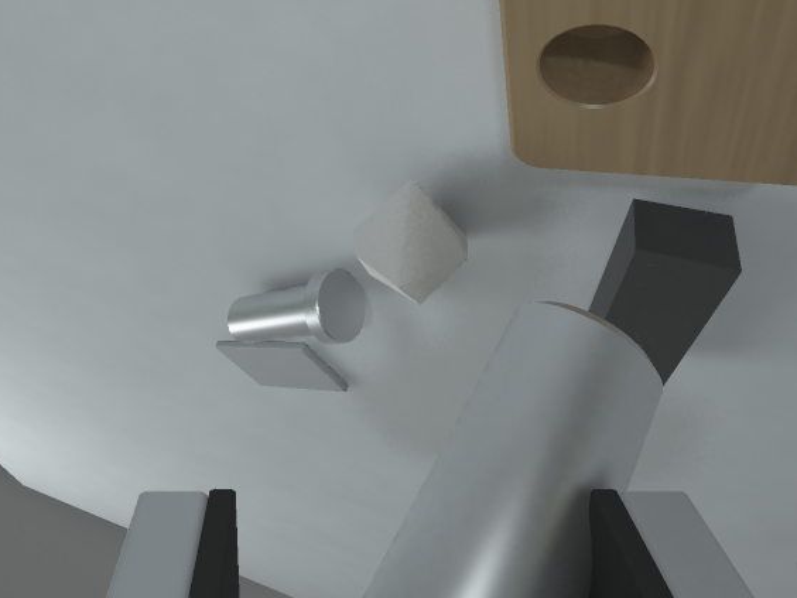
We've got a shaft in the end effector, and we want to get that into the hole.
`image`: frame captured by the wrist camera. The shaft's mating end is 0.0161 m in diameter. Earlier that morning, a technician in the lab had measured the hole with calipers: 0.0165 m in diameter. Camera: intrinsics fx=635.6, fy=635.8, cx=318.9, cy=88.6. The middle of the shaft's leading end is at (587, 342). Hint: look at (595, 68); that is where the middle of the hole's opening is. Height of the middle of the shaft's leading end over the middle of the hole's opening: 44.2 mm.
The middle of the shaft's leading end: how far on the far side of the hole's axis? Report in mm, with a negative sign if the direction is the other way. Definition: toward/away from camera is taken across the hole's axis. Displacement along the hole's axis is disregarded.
1.8
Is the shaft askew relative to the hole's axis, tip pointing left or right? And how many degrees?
Right, 19 degrees
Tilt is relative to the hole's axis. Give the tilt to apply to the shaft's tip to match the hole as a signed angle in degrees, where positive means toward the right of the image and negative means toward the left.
-19°
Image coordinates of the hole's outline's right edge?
(654, 68)
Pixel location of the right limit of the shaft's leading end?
(653, 373)
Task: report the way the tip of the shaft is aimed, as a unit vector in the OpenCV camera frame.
[0.59, -0.64, 0.50]
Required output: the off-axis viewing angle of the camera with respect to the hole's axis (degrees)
41 degrees
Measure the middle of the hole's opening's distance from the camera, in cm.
10.8 cm
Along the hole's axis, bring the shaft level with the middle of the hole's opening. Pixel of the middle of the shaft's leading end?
(592, 77)
